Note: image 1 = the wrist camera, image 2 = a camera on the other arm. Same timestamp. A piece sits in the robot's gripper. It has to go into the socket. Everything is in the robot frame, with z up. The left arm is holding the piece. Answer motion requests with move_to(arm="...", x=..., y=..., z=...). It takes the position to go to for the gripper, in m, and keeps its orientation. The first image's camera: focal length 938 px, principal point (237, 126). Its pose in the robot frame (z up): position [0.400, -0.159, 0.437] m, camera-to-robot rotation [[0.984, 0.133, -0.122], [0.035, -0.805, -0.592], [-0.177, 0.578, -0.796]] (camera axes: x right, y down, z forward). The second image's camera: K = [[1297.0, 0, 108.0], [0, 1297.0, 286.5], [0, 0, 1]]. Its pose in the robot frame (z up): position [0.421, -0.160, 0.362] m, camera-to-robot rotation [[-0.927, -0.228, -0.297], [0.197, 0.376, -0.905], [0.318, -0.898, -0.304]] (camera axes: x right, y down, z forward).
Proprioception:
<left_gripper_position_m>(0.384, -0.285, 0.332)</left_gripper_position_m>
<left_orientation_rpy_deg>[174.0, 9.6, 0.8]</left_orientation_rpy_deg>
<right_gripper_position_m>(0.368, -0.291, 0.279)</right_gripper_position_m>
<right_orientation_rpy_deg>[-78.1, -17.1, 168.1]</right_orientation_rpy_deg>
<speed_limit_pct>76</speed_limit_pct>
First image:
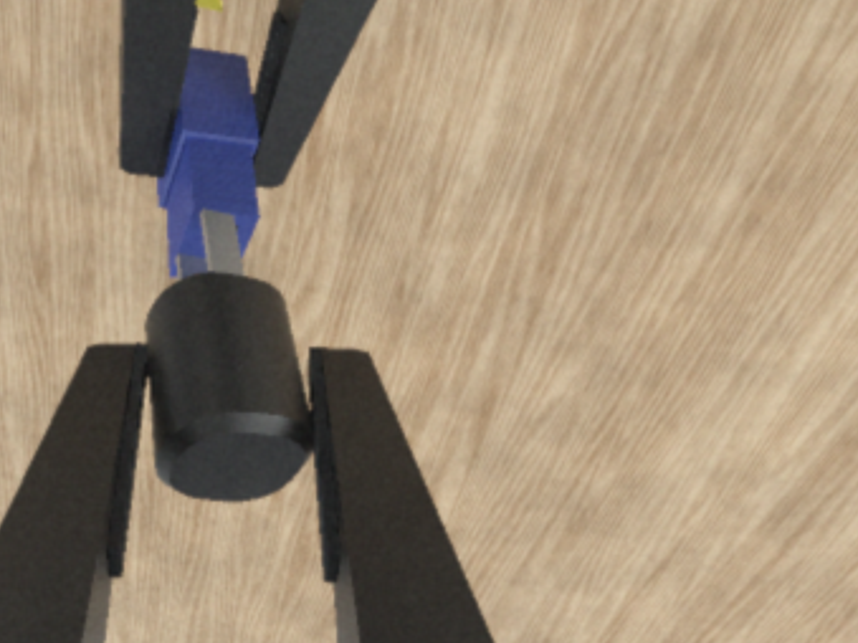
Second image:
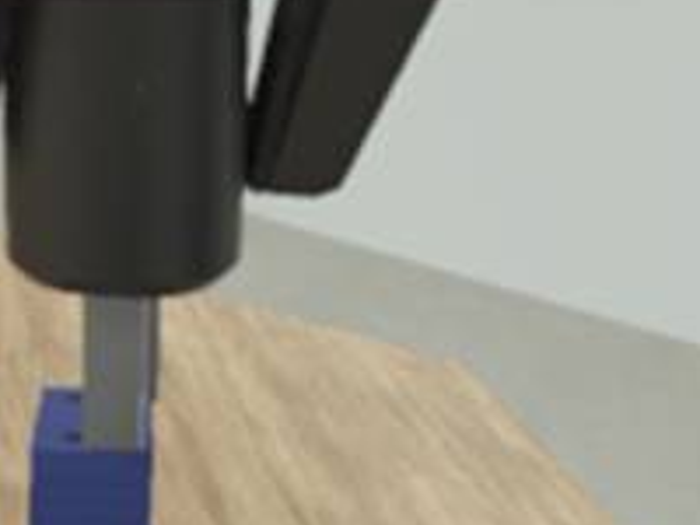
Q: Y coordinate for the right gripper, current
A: -0.291 m

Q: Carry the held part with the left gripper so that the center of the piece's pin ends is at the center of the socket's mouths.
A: move_to(arm="left", x=0.385, y=-0.290, z=0.330)

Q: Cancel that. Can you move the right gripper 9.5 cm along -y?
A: move_to(arm="right", x=0.368, y=-0.386, z=0.279)
